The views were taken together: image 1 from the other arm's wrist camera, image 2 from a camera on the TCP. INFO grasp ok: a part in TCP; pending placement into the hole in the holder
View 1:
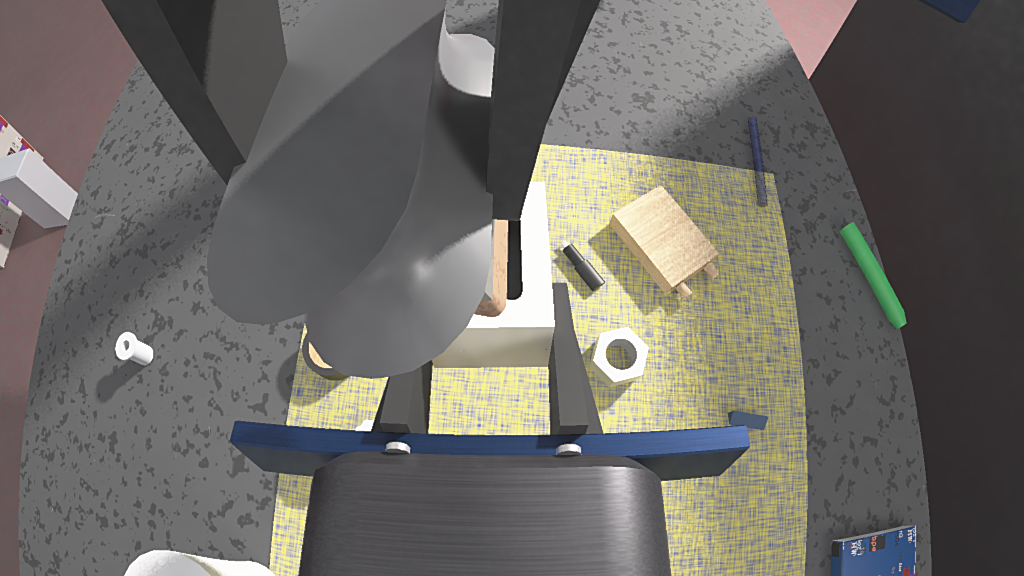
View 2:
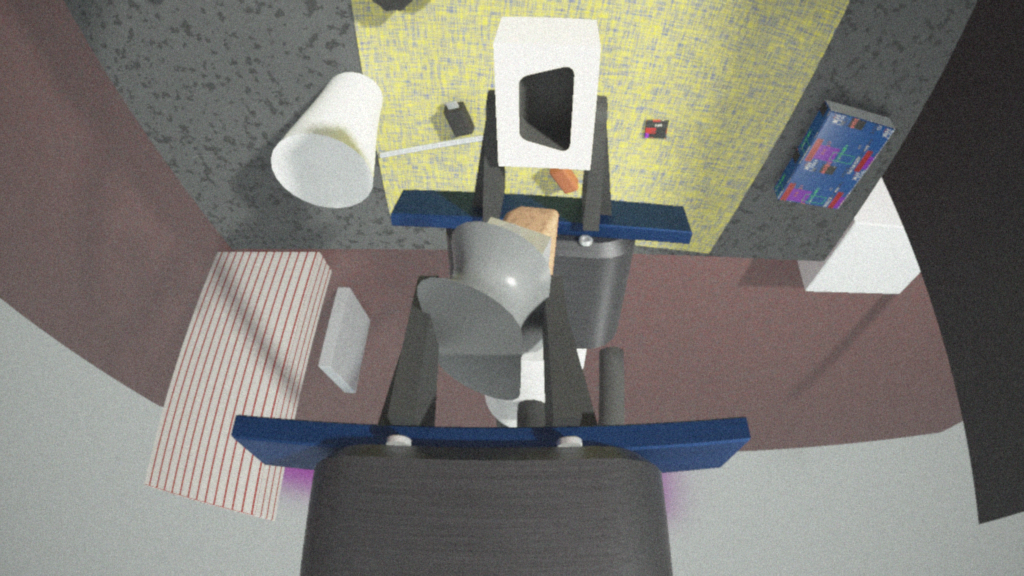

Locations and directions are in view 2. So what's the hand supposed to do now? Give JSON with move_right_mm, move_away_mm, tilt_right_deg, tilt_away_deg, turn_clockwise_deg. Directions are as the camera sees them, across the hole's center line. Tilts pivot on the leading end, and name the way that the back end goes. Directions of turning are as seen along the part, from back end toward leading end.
{"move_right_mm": 0.2, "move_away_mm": -23.6, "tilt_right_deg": 19, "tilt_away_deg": -6, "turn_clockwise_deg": -2}
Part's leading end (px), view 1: (473,252)
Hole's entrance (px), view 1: (488,247)
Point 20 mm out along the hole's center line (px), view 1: (484,193)
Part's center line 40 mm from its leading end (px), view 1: (342,92)
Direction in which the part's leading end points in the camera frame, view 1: [0.32, 0.41, 0.85]
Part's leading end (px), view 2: (536,233)
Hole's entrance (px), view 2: (545,110)
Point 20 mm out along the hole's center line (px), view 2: (543,144)
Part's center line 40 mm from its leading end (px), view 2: (476,344)
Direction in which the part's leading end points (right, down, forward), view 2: [0.40, -0.76, 0.51]
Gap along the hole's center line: 31 mm
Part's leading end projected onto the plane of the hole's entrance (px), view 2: (540,170)
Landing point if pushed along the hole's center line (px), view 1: (482,332)

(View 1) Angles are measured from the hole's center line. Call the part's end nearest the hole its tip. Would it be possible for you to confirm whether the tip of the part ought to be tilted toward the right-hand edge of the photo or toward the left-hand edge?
It ought to be tilted toward the left-hand edge.

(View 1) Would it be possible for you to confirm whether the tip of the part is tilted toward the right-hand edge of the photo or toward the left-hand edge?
It is tilted toward the right-hand edge.

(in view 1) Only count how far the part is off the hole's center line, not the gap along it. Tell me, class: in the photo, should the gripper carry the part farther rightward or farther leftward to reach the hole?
It should carry it farther rightward.

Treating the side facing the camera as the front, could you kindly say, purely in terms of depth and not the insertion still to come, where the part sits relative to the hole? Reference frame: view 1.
In front of it

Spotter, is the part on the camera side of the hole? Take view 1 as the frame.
Yes
